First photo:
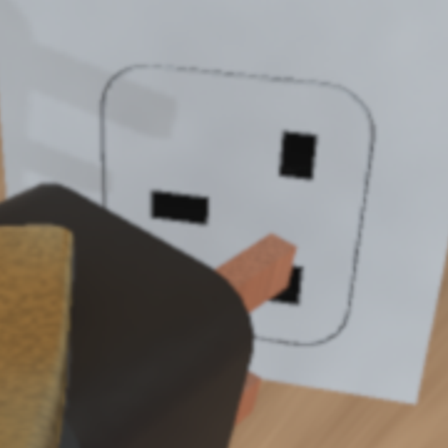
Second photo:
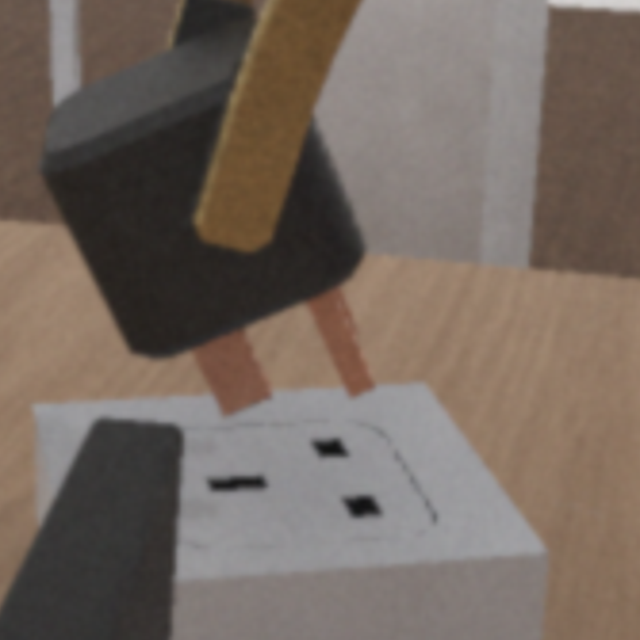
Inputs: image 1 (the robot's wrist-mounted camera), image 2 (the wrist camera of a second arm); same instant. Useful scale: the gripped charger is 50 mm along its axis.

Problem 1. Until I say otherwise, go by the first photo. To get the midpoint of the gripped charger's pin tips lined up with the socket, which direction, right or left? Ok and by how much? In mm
left, 1.2 mm
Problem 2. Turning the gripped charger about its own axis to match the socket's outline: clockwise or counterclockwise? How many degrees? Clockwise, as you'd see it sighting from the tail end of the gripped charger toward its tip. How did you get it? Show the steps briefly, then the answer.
Across its tip, its midline runs from (143, 256) to (275, 332)
Matched to the socket, that would run from (142, 265) to (277, 323)
So it's rolled about 8° clockwise
Final answer: counterclockwise, 8 degrees
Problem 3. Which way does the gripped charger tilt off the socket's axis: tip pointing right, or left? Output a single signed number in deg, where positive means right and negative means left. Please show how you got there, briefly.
Tip at (207, 293)
20 mm back along its center line: (114, 355)
If it were straight, that would be at (174, 381)
The difference has a component of 65.7 px left
At about 8.04 px/mm, that's 65.7 / 8.04 = 8.2 mm
Its tail end leans asin(8.2 / 20) = 24° that way, so its tip points right
Final answer: 24
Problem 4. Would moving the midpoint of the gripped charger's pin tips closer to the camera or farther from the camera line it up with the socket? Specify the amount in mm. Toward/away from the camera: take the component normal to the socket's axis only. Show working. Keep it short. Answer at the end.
The first photo: tip at (207, 293), socket at (228, 214)
The second photo: tip at (294, 384), socket at (285, 480)
Let g be the gap along the axis, d the offset away from the first photo's camera, and s the offset to the right in the first photo
s ≈ 1.2 mm
In the first photo it looks 11.2 mm out along the axis: 0.52 g + 0.86 d - 0.01 s = 11.2
In the second photo it looks 14.4 mm out along the axis: 0.91 g - 0.42 d - 0.02 s = 14.4
Solving: g = 17.1 mm, d = 2.7 mm
Final answer: closer, 2.7 mm
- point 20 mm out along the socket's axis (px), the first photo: (200, 286)
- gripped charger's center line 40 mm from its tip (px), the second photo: (183, 145)
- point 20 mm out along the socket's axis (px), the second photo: (288, 359)
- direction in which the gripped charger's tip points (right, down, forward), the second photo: [0.39, 0.83, 0.39]
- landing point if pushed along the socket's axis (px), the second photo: (292, 488)
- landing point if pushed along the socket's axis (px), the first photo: (230, 231)
